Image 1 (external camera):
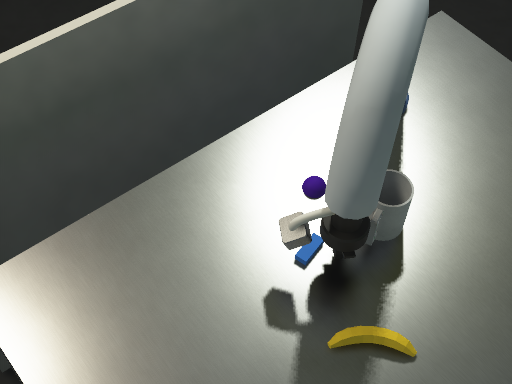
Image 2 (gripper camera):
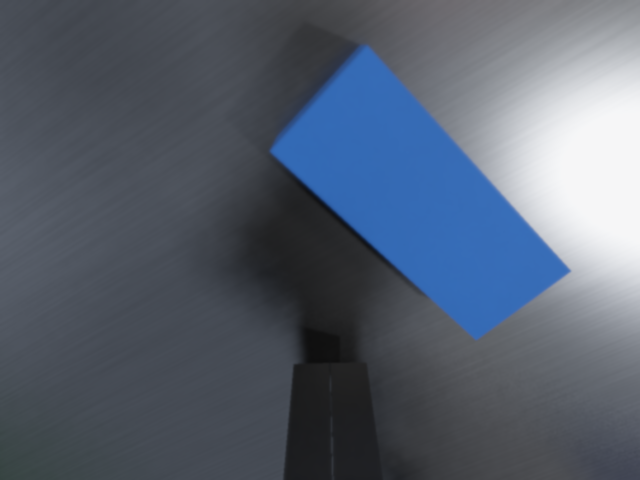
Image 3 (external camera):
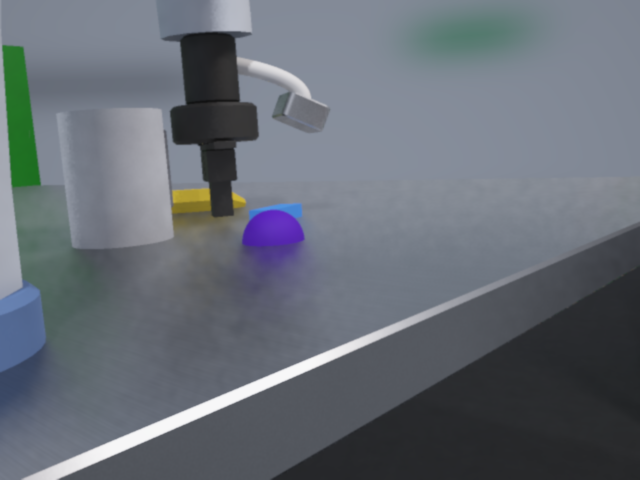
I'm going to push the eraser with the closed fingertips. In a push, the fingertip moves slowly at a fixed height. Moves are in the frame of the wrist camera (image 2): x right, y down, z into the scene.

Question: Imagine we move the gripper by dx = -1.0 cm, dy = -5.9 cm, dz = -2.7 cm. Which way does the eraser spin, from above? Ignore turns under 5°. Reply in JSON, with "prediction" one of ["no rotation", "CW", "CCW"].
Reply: {"prediction": "CW"}

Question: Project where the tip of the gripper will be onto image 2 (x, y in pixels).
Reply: (273, 91)

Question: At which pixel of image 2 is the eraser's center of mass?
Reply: (422, 203)

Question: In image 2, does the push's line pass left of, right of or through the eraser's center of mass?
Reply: Left of it
